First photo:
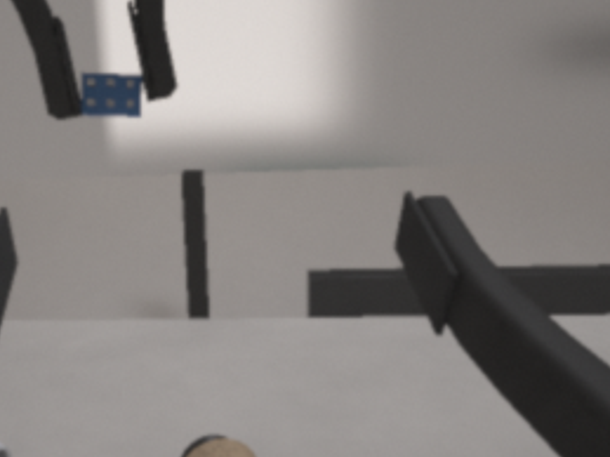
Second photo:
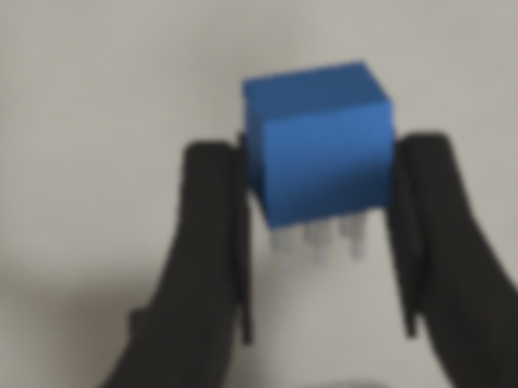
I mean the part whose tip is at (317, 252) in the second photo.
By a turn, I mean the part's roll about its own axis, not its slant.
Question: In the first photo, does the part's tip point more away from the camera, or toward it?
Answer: Toward

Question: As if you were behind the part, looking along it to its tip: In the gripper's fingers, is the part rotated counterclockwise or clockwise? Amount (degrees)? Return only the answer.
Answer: 13 degrees counterclockwise

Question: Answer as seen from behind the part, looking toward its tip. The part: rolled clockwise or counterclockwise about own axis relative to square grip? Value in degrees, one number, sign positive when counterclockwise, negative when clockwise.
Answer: 13
